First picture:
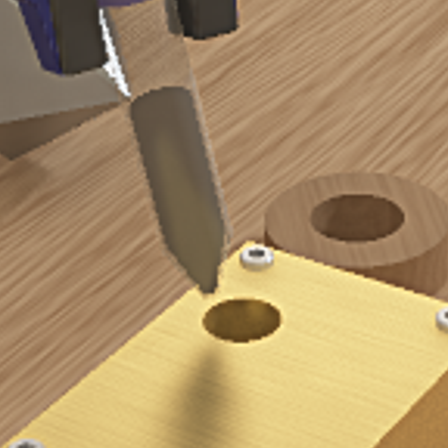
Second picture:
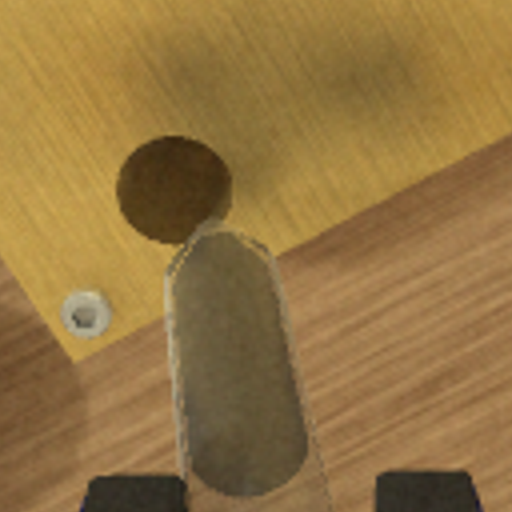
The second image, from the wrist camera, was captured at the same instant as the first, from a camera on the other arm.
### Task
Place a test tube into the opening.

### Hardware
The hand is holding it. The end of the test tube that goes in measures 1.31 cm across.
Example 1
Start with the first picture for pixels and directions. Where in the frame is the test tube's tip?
(209, 294)
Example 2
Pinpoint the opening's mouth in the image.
(242, 319)
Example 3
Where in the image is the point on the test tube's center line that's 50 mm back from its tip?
(145, 45)
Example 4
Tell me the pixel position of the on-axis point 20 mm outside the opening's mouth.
(237, 225)
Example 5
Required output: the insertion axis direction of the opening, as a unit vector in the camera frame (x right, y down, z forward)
[0.08, 0.85, 0.52]
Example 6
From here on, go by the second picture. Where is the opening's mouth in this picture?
(174, 191)
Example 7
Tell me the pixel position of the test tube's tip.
(213, 229)
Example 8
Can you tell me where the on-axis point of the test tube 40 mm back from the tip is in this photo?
(249, 454)
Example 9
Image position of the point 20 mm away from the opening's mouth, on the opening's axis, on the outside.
(159, 265)
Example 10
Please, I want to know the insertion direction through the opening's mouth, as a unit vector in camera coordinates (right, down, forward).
[-0.01, -0.25, 0.97]
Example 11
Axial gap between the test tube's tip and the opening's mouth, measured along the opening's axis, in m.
0.006 m
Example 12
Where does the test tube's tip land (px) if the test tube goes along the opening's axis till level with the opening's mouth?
(216, 208)
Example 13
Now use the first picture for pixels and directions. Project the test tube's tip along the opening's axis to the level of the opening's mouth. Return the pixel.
(211, 321)
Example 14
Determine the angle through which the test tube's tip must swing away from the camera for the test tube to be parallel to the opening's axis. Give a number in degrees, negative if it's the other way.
+2
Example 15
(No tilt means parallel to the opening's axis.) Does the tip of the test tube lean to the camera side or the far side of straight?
It leans to the camera side, by 2°.
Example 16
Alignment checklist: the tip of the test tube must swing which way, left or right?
left
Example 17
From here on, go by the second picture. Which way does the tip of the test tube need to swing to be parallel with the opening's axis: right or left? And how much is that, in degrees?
right, 9 degrees
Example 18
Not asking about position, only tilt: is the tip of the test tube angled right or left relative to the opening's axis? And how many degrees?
left, 9 degrees
